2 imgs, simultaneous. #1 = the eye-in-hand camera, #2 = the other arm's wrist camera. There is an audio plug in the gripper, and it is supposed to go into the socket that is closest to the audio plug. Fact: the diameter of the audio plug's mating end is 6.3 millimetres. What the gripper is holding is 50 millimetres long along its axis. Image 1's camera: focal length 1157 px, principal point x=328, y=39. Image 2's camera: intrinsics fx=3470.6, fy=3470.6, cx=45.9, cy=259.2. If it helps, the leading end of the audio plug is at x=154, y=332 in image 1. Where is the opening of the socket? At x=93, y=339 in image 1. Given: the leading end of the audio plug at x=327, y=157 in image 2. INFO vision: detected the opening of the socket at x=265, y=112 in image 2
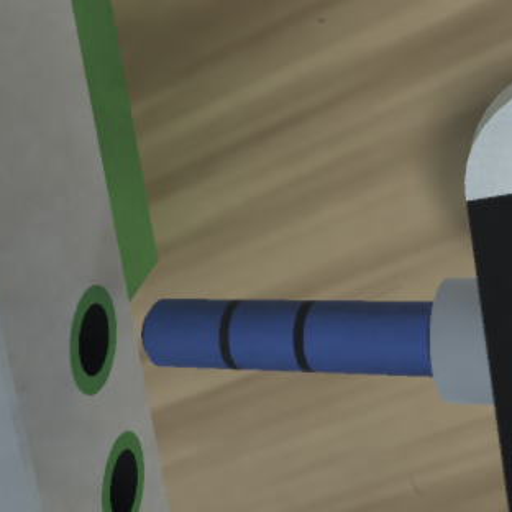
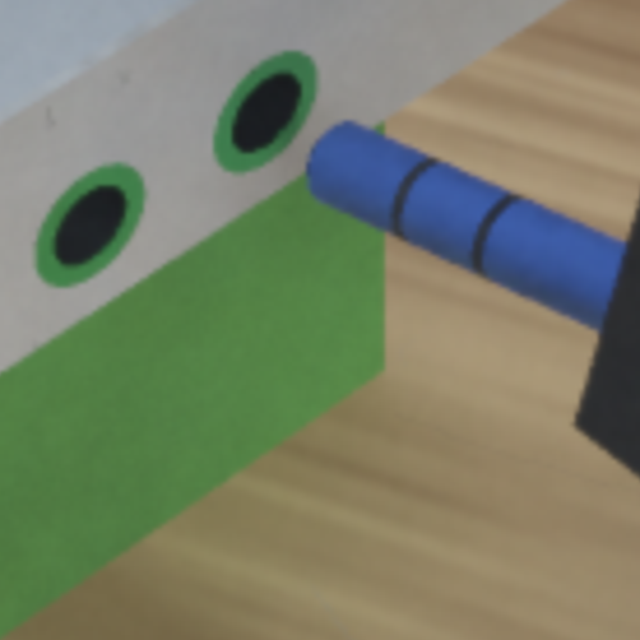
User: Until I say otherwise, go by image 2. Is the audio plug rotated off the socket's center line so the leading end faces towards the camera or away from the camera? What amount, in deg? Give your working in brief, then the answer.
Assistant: If it were straight, the audio plug would be seen about 58° from end-on
It's seen about 54° from end-on
Its tail end leans 58 - 54 = 4° towards the camera, so its leading end points away from the camera
So: 4 degrees away

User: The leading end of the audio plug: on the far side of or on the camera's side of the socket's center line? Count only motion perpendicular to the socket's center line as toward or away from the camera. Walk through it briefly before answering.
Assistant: Image 2: leading end at x=327, y=157, socket at x=265, y=112
Image 1: leading end at x=154, y=332, socket at x=93, y=339
Let g be the gap along the axis, d the offset away from image 2's camera, and s the offset downward in image 2
s ≈ 0.0 mm
In image 2 it looks 5.6 mm out along the axis: 0.84 g + 0.55 d = 5.6
In image 1 it looks -0.8 mm across the axis (down is positive): -0.93 d + 0.38 s = -0.8
Solving: g = 6.1 mm, d = 0.9 mm
So: Far side

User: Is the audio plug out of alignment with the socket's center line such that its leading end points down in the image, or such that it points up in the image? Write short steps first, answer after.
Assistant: Leading end at x=327, y=157
20 mm back along its center line: x=540, y=254
If it were straight, that would be at x=522, y=302
The difference has a component of 48.7 px up in the image
At about 14.41 px/mm, that's 48.7 / 14.41 = 3.4 mm
Its tail end leans asin(3.4 / 20) = 10° that way, so its leading end points down in the image
So: Down

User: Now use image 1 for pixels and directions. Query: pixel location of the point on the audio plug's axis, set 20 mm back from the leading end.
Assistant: x=343, y=336

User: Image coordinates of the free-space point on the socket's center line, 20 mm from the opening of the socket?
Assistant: x=291, y=343

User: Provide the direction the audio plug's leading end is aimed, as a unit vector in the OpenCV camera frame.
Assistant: [-0.91, 0.08, 0.41]

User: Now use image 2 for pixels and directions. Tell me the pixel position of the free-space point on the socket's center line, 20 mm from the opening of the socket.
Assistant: x=456, y=253

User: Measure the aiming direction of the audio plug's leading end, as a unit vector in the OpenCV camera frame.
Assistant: [-0.69, -0.36, 0.63]

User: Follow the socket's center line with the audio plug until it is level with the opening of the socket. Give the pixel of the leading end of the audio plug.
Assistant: x=271, y=115

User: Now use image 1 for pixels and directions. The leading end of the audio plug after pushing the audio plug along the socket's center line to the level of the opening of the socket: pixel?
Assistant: x=95, y=331
